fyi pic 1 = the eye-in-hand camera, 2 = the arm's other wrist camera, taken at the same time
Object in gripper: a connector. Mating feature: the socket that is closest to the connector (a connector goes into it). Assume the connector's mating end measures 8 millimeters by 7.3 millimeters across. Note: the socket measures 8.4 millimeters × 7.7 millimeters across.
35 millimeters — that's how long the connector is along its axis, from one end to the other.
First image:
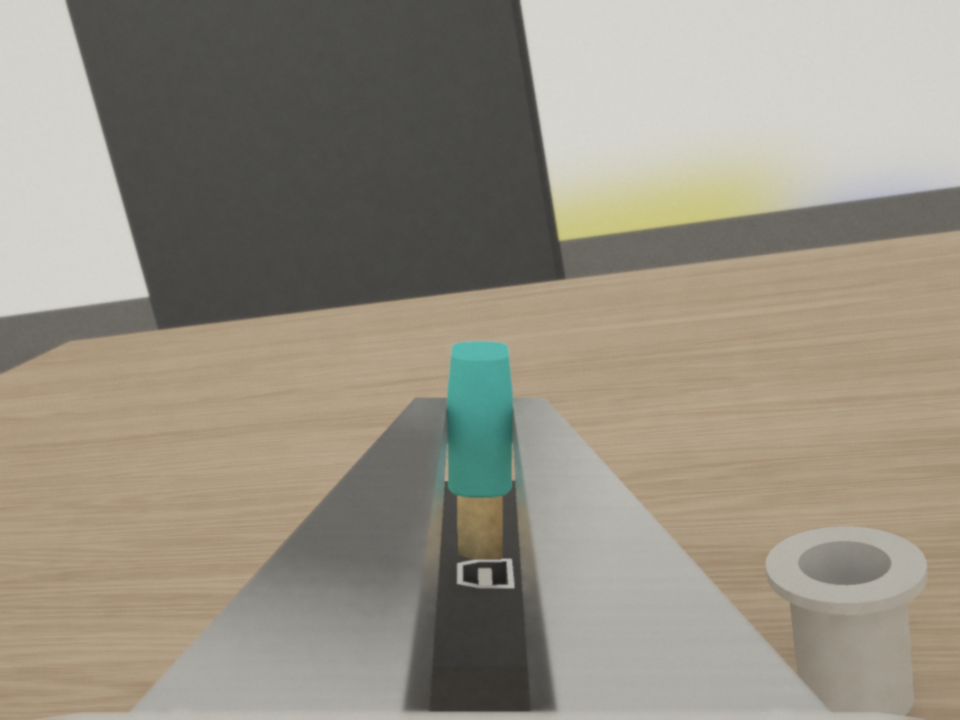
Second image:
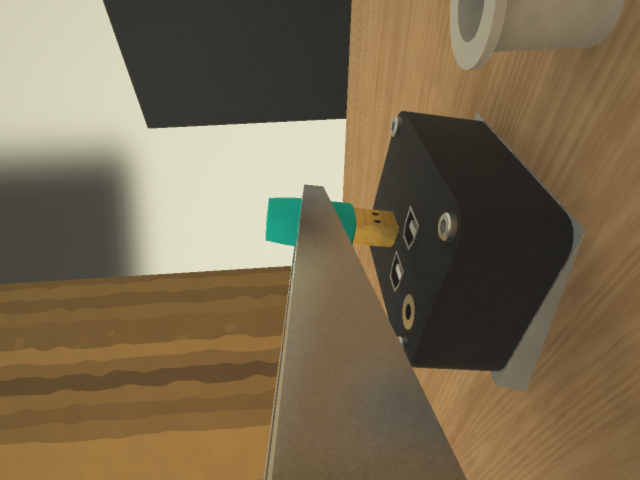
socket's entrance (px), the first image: [485, 573]
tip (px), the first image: [480, 549]
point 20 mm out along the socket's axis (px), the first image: [485, 463]
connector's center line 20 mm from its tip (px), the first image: [480, 437]
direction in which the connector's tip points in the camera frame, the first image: [0.00, 0.96, 0.28]
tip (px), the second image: [393, 230]
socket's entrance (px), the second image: [410, 229]
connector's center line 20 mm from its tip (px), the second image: [321, 224]
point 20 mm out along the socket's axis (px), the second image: [339, 222]
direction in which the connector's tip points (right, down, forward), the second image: [0.99, 0.09, 0.15]
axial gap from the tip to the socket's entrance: 4.5 mm
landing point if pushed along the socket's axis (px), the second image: [409, 232]
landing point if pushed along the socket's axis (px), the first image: [480, 573]

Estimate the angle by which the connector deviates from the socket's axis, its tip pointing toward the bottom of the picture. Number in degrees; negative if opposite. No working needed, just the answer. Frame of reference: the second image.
0

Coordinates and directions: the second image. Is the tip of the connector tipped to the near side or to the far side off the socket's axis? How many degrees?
0°

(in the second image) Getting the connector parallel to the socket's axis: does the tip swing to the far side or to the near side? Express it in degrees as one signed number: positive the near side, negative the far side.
0

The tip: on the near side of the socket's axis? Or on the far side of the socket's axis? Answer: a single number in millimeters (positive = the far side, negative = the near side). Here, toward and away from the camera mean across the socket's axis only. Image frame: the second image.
+0.4

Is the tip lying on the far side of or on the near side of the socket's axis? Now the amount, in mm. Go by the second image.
0.4 mm to the far side
